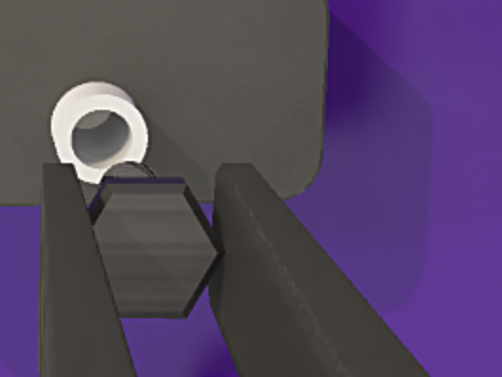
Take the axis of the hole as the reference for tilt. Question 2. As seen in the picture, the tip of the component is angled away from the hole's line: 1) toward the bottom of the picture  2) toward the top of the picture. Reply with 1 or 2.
1
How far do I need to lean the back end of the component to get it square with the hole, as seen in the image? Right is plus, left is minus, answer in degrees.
5°
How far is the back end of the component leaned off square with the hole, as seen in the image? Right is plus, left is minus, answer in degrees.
-5°
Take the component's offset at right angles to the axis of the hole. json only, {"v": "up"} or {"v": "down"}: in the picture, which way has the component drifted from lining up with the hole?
{"v": "up"}
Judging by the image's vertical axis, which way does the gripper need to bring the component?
Down
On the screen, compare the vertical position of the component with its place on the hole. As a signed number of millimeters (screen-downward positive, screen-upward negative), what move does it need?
+2.5 mm
